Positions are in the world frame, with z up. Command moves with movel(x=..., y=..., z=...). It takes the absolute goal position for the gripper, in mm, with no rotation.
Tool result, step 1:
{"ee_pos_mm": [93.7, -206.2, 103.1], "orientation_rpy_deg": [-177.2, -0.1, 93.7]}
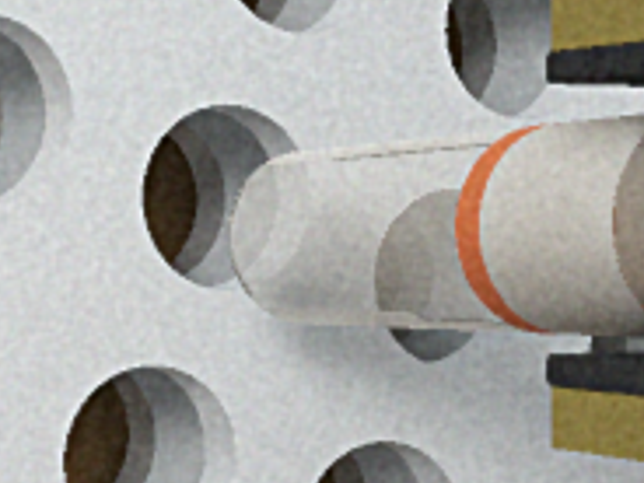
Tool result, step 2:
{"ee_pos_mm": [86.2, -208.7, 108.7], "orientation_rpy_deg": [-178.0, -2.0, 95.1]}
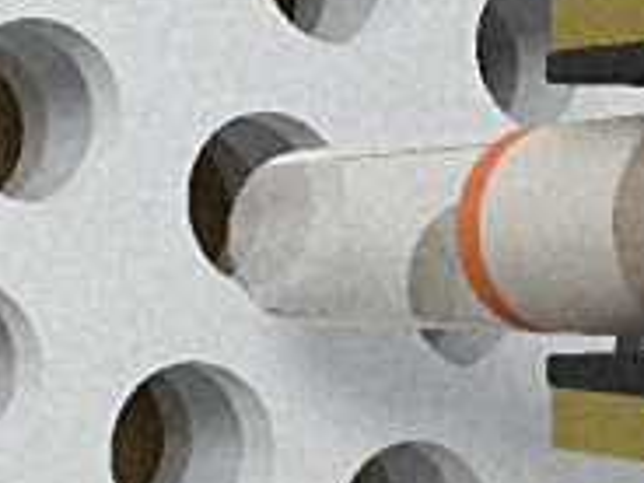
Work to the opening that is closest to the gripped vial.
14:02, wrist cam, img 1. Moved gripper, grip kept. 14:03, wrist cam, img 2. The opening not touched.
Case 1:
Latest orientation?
[-178.0, -2.0, 95.1]

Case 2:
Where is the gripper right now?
[86.2, -208.7, 108.7]

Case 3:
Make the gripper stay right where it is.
movel(x=86.2, y=-208.7, z=108.7)

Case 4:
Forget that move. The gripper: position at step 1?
[93.7, -206.2, 103.1]
